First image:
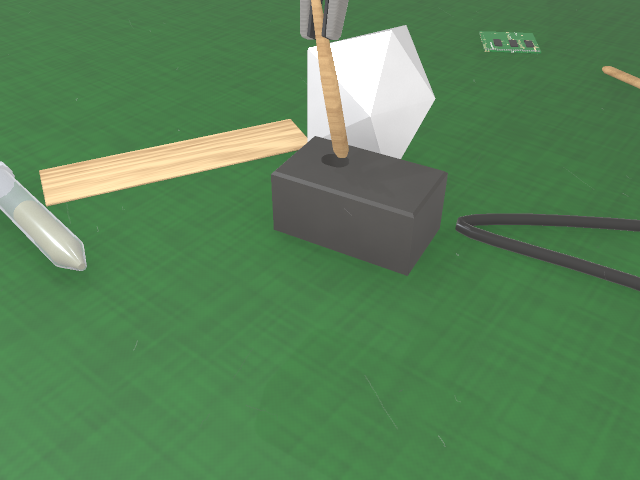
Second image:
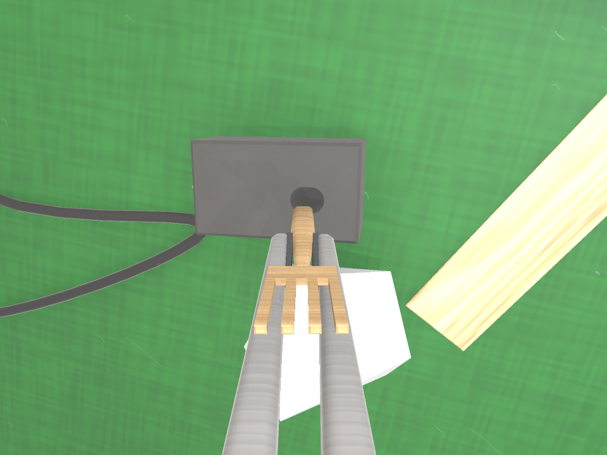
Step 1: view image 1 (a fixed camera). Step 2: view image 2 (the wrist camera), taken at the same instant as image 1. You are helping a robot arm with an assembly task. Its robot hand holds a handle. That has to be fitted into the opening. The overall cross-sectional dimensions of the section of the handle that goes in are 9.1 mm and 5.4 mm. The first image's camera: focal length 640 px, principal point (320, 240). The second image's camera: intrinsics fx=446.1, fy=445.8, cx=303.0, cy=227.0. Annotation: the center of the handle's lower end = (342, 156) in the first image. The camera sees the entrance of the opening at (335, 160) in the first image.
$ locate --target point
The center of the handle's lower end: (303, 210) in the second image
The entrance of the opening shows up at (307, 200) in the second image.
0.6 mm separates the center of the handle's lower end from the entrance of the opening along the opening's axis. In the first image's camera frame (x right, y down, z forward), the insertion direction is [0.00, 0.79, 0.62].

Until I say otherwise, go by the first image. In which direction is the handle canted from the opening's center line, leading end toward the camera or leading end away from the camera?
Toward
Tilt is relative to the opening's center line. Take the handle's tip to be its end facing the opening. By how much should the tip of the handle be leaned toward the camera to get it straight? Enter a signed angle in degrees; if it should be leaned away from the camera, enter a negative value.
-3°
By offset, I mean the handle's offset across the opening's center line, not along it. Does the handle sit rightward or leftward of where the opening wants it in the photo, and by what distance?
Rightward, 3.7 mm
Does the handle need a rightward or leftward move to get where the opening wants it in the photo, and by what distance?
Leftward, 3.7 mm
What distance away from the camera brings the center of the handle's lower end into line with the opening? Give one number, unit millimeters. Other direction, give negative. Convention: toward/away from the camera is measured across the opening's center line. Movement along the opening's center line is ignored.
-3.4
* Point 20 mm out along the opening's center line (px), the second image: (298, 209)
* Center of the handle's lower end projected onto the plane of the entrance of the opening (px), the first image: (342, 157)
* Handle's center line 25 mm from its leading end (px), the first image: (335, 114)
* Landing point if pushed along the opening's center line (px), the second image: (303, 210)
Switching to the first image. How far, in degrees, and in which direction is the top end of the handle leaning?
10° to the left
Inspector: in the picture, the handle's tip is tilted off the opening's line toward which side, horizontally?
Right
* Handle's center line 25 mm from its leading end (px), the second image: (302, 221)
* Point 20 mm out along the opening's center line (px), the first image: (336, 127)
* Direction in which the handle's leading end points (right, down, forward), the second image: [0.00, -0.22, 0.98]
